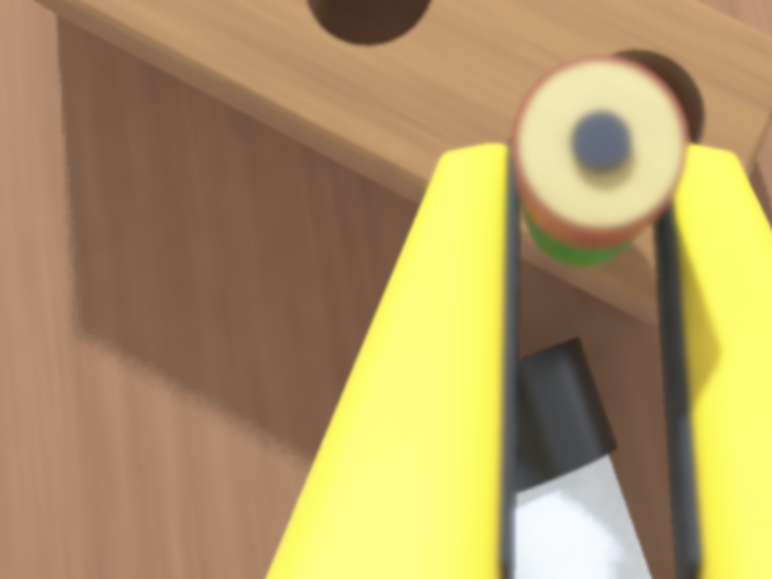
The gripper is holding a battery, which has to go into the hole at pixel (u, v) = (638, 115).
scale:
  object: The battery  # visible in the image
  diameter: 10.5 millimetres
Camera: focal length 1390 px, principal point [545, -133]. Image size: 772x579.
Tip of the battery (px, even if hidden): [582, 206]
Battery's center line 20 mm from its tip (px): [588, 183]
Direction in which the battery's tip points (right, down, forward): [0.00, 0.32, 0.95]
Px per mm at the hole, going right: 10.5

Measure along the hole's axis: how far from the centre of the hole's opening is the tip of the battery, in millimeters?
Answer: Can't tell exactly when looking along the axis: about 5 to 20 mm. A look from the side would settle it.
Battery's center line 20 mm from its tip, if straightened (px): [588, 183]
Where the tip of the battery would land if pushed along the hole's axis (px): [580, 212]

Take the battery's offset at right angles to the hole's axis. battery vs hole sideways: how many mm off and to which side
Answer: 6 mm, left

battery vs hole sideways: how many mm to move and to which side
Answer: 6 mm, right

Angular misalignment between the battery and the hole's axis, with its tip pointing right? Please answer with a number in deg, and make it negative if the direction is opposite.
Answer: 0.0

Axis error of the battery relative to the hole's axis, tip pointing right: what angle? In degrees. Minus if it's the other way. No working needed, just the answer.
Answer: 0.0

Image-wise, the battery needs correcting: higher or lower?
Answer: Higher

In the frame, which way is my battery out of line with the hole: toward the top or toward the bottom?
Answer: bottom
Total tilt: 0.0°
